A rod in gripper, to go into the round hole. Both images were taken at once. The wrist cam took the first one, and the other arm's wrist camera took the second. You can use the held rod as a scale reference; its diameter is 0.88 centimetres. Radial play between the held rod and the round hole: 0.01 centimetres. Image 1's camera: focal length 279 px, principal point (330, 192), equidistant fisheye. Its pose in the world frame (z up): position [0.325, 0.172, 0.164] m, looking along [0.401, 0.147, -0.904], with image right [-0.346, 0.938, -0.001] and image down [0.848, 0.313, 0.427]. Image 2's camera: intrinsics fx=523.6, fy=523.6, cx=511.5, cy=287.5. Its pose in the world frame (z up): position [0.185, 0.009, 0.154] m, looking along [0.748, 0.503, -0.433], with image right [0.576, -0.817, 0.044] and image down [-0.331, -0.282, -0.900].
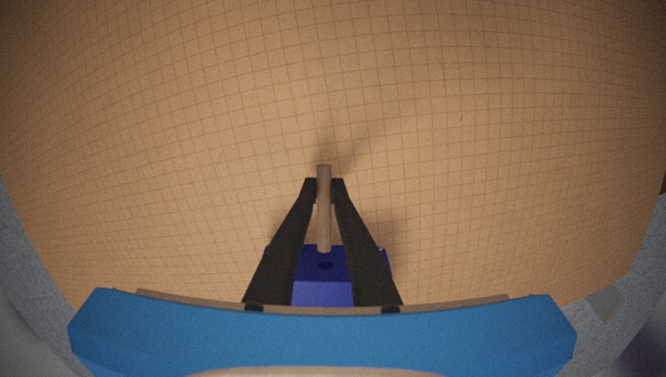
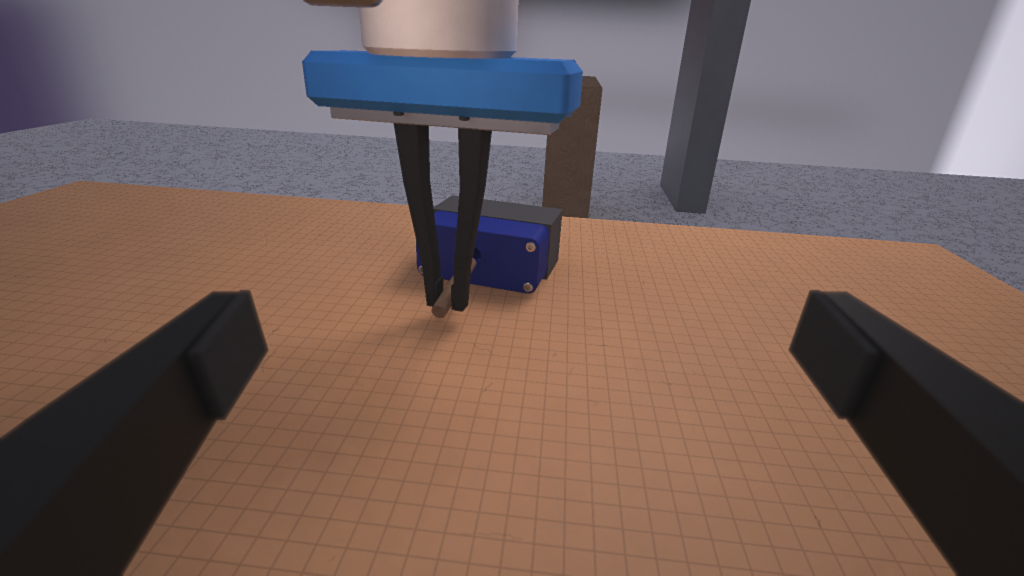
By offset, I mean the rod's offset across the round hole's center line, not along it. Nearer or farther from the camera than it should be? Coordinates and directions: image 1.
farther
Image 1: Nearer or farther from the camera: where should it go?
nearer
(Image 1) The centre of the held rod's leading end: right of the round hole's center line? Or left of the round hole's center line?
left
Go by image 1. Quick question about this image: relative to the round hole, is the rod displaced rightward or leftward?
It's displaced leftward.
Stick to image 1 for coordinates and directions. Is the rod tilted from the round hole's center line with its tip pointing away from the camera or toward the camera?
toward
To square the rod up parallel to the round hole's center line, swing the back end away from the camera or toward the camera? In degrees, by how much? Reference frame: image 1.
toward, 10°
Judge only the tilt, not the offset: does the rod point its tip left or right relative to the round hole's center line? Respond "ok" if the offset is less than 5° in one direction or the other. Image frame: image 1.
ok
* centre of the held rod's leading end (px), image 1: (324, 249)
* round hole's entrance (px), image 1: (326, 264)
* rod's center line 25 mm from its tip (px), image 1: (324, 212)
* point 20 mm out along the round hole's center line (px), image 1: (326, 239)
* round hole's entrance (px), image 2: (474, 254)
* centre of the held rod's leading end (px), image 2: (469, 262)
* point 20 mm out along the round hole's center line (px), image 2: (463, 265)
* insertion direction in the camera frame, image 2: [0.28, -0.40, 0.87]
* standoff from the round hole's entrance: 11 mm
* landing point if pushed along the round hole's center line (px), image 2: (475, 256)
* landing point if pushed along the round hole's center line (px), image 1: (324, 263)
